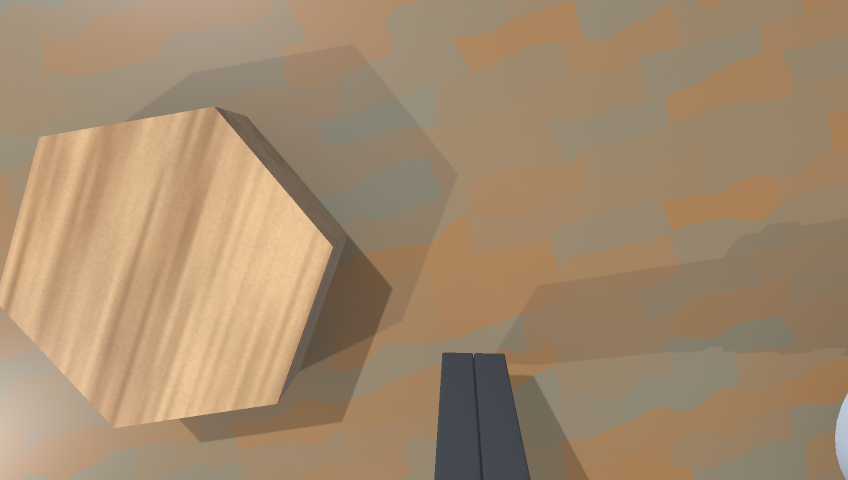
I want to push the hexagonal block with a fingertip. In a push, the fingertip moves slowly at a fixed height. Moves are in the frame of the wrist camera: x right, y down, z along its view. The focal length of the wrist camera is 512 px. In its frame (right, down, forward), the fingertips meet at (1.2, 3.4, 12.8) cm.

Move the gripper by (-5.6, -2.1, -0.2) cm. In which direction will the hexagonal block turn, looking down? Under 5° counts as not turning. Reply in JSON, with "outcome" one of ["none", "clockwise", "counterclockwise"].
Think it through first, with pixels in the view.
The push goes from (471, 377) to (243, 295).
In the view, it goes mostly left.
The center of mass is at (182, 266). Projected to the push's height, it's at (176, 268).
The push's line passes through the center of mass.
Pushing left, through the center of mass, slides it with almost no turn.
Answer: {"outcome": "none"}
